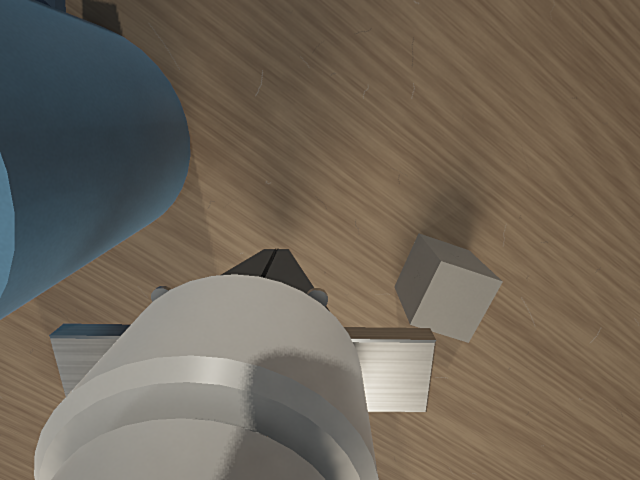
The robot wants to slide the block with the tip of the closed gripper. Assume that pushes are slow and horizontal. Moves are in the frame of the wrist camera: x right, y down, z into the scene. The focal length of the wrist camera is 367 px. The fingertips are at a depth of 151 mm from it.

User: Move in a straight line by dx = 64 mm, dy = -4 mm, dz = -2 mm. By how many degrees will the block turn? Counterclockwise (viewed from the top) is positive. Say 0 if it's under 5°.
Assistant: -18

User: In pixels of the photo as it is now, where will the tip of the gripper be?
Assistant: (433, 256)

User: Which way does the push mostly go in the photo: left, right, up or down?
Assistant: right

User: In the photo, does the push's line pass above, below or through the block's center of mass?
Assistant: Above it

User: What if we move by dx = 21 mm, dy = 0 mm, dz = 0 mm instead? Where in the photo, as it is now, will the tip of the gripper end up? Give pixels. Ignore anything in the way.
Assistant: (327, 265)

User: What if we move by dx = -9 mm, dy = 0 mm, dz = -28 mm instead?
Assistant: (241, 271)

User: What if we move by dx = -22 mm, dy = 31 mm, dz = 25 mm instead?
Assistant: (237, 325)

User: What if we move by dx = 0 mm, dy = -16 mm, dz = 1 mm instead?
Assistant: (277, 226)
